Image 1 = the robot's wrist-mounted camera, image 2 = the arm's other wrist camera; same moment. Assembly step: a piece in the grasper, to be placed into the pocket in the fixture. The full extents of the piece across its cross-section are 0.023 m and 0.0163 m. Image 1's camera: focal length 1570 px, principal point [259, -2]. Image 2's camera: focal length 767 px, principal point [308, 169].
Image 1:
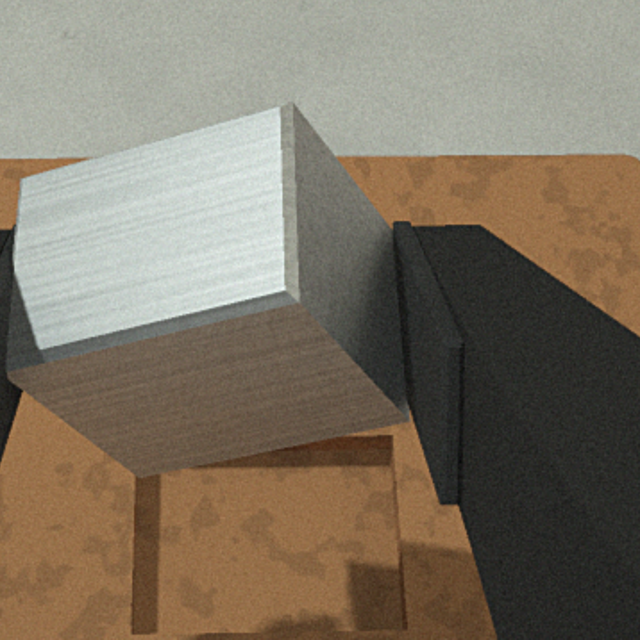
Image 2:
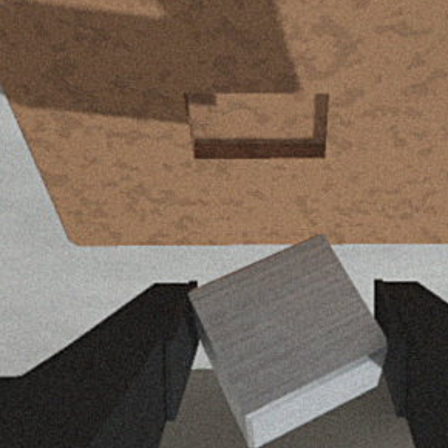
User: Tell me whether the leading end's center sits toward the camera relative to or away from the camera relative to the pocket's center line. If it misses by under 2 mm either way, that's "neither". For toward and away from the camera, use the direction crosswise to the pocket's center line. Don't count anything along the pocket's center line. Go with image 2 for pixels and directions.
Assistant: Away
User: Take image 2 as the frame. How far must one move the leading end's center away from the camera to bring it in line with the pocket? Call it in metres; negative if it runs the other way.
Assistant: -0.0039
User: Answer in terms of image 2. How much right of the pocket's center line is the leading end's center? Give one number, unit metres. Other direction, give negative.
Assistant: 0.0004
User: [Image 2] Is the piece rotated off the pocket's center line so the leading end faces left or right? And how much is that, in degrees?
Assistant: 26.4° left
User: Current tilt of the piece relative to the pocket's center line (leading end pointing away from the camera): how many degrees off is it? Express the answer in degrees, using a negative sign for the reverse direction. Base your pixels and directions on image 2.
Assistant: -1.3
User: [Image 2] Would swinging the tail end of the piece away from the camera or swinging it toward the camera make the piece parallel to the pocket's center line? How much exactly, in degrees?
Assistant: 1.3° toward
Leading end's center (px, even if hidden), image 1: [272, 357]
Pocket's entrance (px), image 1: [267, 530]
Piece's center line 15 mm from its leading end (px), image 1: [187, 273]
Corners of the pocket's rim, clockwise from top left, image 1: [136, 438], [392, 435], [407, 630], [130, 634]
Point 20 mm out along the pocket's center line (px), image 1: [273, 450]
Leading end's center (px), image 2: [257, 282]
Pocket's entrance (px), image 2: [258, 127]
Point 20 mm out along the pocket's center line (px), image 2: [255, 220]
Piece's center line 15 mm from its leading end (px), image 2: [298, 362]
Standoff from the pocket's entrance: 0.0295 m
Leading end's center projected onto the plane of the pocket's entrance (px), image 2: [260, 141]
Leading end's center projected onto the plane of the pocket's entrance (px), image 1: [263, 489]
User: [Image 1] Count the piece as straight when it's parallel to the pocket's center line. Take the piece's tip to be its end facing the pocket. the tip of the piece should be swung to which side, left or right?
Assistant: left
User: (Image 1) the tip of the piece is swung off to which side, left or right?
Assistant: right
